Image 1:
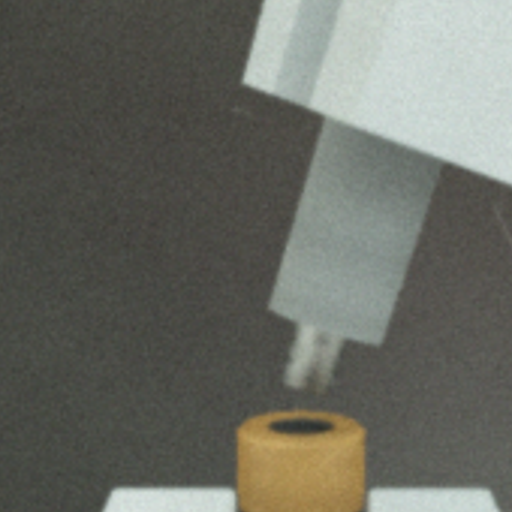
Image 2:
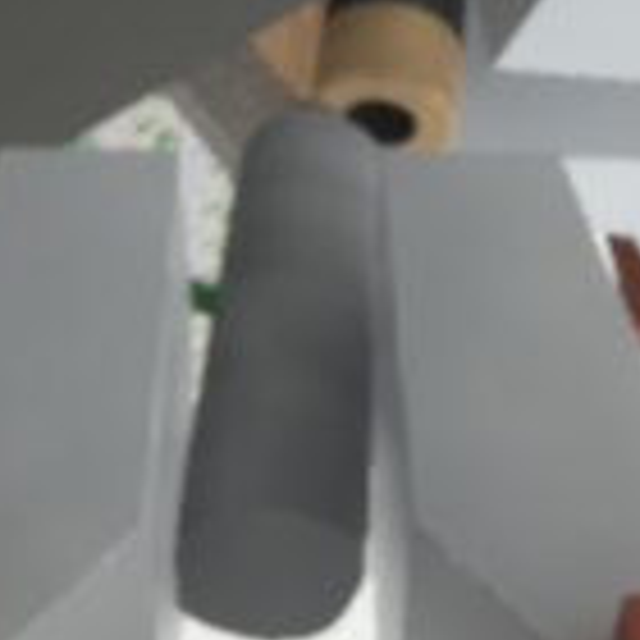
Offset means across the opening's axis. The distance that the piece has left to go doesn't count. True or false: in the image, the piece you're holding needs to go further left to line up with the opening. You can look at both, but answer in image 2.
False
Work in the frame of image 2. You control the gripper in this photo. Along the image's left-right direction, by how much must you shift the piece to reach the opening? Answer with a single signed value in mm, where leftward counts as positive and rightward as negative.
-4.3 mm
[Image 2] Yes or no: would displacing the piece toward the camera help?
No
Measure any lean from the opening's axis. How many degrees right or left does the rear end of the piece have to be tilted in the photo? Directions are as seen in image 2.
3° left.
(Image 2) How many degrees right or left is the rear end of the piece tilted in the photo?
3° right.
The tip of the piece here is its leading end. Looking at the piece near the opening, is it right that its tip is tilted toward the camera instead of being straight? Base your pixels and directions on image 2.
No
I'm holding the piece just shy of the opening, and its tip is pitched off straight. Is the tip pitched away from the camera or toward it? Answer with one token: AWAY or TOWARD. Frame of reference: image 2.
AWAY
